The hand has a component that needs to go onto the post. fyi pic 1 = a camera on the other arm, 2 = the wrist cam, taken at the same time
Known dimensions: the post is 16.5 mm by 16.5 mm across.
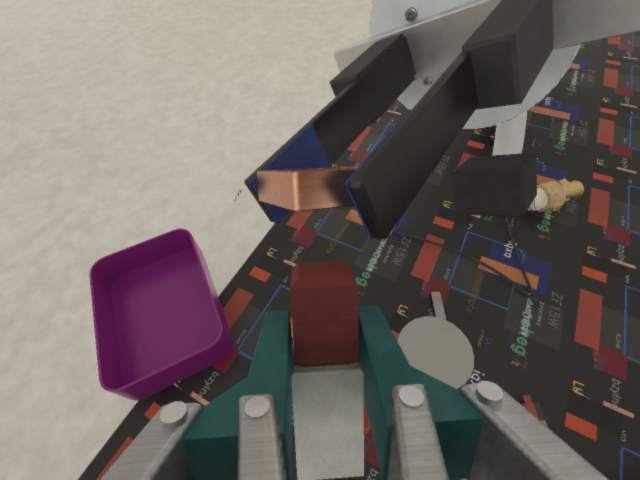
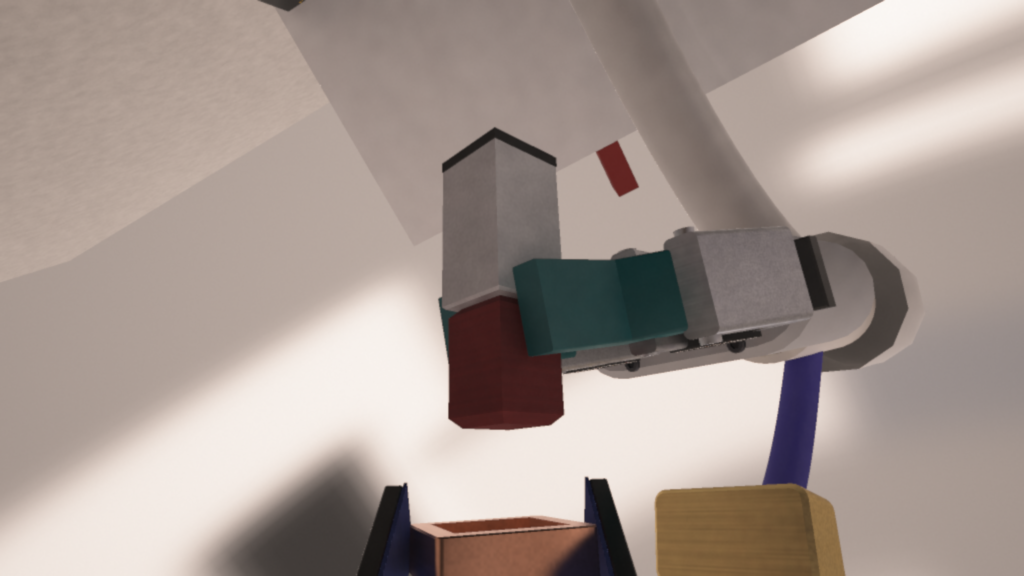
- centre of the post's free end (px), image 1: (321, 268)
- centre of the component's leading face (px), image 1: (323, 201)
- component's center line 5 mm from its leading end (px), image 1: (323, 182)
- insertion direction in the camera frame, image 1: [0.03, 0.97, 0.22]
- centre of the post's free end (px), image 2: (506, 427)
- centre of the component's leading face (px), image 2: (496, 524)
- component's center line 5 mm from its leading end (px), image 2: (497, 554)
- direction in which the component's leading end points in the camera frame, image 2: [-0.04, -0.95, 0.31]
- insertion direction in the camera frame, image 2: [-0.03, -0.95, 0.32]
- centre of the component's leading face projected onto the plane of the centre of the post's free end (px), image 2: (494, 426)
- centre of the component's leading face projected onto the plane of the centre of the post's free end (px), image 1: (325, 263)
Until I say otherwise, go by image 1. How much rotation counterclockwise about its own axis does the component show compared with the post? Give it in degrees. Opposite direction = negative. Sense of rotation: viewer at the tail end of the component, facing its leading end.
24
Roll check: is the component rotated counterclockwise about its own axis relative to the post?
yes
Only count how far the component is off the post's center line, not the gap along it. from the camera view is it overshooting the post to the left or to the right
to the right
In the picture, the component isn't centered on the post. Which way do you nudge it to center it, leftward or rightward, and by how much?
Leftward, 1.1 mm
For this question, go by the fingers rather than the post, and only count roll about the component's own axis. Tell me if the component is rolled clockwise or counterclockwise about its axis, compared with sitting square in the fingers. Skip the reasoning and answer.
clockwise
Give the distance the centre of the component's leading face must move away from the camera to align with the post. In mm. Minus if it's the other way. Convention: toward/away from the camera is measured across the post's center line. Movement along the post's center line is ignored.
-4.3
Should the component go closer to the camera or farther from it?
Closer
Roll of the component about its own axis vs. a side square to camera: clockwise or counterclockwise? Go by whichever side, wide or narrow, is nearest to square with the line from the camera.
counterclockwise
